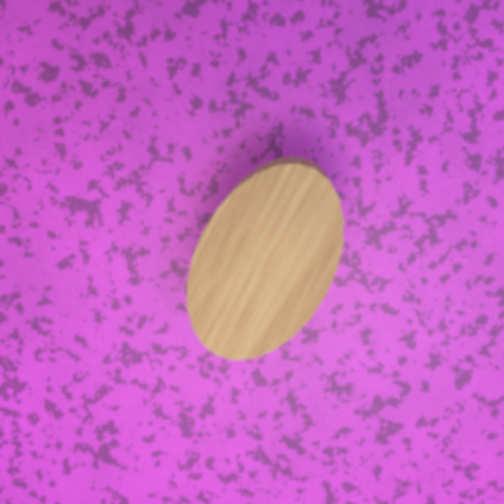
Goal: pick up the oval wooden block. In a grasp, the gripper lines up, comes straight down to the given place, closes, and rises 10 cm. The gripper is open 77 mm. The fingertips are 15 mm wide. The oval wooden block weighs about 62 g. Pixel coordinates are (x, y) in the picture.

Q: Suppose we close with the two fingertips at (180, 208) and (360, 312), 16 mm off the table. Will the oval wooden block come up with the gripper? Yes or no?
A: Yes
